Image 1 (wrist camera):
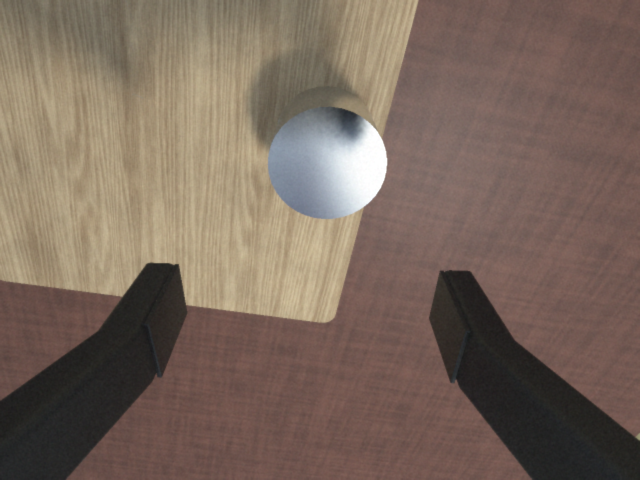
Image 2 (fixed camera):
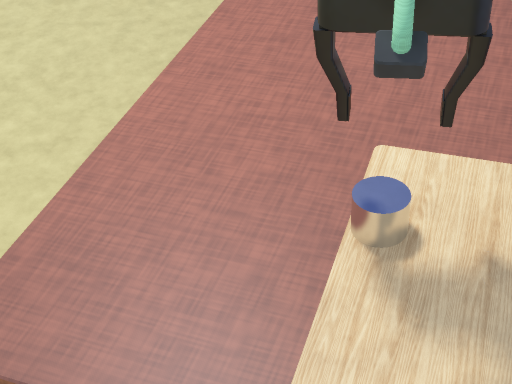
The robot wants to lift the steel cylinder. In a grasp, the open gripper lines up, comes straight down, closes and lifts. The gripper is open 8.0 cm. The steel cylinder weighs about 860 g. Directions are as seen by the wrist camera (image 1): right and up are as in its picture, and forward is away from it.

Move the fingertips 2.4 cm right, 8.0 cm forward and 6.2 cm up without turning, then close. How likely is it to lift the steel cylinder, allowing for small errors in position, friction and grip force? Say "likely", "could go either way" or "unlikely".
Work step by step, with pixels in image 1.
Open fingertips: (282, 149) and (438, 154)
Their height above the table: 2.6 cm
Way in: a finger hits the steel cylinder at (279, 181).
Answer: unlikely
